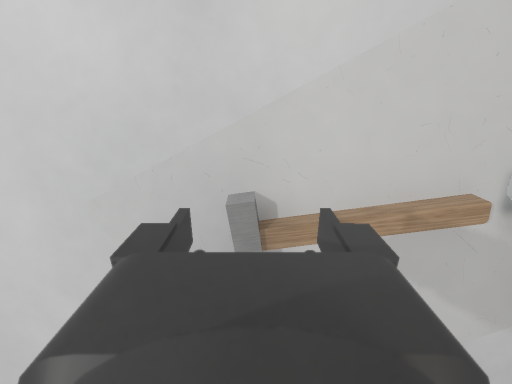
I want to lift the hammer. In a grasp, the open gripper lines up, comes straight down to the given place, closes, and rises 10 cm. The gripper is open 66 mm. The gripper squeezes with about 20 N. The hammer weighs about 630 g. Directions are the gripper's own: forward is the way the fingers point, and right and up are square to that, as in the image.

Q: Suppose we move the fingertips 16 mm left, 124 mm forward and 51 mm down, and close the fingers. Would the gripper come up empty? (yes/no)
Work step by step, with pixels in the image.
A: Open fingertips: (209, 211) and (271, 211)
Their height above the table: 9 mm
Way in: clear.
The fingers overlap it by 20 mm from their tips.
Width at the pads: 32 mm
Once gripped, the pads press on it head-on.
Weight: about 630 g
Center of mass: (262, 233), 31 mm horizontally from the middle of where it's gripped
The pads can hold that.
Answer: no

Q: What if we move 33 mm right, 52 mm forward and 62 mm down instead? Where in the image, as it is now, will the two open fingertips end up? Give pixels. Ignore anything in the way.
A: (254, 262) and (335, 262)

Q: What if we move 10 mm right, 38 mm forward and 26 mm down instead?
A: (222, 231) and (316, 231)

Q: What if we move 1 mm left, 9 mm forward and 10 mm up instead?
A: (192, 200) and (313, 200)

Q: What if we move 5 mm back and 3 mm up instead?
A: (189, 222) and (320, 223)
